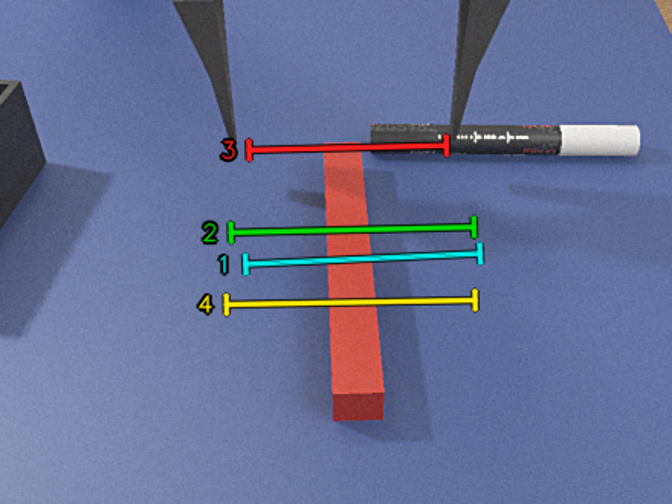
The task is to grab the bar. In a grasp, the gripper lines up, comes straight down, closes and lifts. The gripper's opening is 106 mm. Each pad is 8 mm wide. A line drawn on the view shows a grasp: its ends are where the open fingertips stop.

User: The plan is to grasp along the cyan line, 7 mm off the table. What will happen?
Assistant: It's held firmly, and lifts cleanly.
